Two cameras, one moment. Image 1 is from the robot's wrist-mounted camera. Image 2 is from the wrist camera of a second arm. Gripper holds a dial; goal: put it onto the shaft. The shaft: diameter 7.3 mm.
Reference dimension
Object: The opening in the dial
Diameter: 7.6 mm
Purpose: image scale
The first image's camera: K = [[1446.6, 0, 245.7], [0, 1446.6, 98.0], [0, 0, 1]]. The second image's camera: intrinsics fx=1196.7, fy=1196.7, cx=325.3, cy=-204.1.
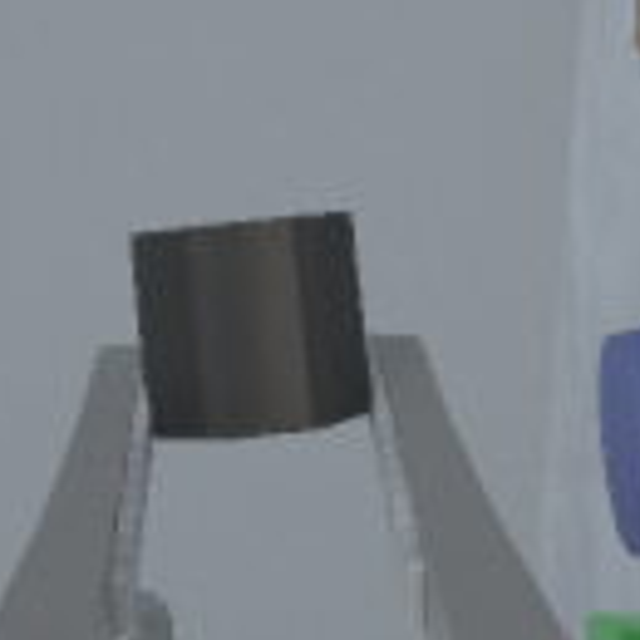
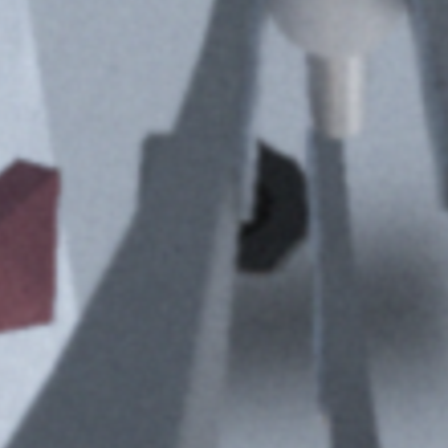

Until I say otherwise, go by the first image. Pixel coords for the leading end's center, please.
(261, 423)

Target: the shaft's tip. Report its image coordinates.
(126, 605)

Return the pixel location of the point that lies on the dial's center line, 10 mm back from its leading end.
(248, 297)

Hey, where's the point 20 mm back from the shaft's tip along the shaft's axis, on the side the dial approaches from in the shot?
(100, 386)

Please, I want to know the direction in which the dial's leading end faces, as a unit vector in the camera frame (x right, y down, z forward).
[0.11, 0.99, -0.10]

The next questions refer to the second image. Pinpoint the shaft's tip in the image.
(339, 114)

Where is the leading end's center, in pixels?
(243, 205)

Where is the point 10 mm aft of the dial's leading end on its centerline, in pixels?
(249, 210)

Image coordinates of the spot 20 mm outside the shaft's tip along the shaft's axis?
(340, 179)

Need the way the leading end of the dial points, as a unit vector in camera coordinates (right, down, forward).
[-0.02, -0.38, -0.92]

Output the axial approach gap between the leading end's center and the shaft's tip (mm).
17.3

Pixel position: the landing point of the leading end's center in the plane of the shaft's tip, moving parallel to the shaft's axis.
(233, 150)

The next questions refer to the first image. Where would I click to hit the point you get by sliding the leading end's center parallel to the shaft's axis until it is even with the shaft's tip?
(279, 617)

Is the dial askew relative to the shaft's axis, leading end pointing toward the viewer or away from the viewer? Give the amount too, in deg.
17.6° toward

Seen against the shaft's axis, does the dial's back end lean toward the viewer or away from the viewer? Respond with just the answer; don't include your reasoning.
Away

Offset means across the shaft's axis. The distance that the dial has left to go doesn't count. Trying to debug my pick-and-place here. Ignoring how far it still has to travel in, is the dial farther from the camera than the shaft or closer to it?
Closer

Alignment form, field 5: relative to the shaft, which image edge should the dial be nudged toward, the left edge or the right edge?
Left edge

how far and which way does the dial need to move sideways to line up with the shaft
12.6 mm left

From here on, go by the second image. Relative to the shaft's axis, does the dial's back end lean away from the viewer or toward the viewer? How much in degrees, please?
17.5° away
